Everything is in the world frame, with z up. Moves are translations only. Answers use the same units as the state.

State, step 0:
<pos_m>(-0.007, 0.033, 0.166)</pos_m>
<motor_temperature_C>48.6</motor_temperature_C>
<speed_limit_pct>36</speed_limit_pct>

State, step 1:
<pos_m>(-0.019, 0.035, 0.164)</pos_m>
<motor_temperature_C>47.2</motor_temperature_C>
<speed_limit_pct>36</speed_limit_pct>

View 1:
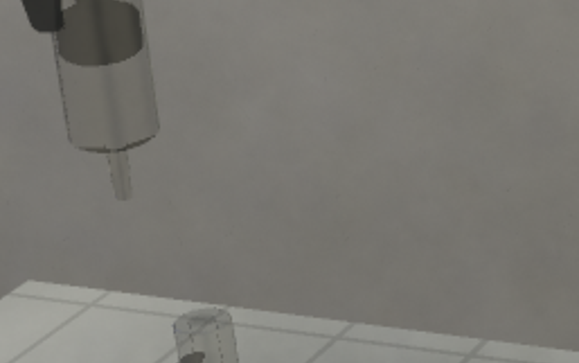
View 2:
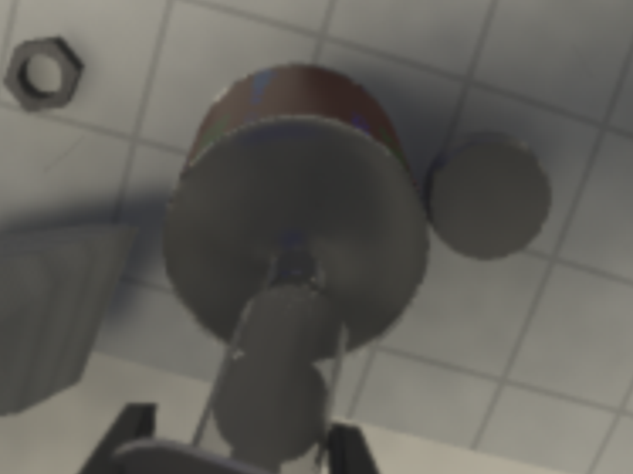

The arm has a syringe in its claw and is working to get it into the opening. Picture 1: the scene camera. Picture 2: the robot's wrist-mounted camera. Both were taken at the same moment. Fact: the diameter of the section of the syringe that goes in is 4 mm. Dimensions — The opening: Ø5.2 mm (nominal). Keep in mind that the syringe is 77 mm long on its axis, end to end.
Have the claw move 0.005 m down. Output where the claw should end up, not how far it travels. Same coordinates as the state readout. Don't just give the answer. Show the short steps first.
Now at (-0.019, 0.035, 0.164)
Move by (0.000, 0.000, -0.005)
x: -0.019 + 0.000 = -0.019
y: 0.035 + 0.000 = 0.035
z: 0.164 - 0.005 = 0.159
Final answer: (-0.019, 0.035, 0.159)
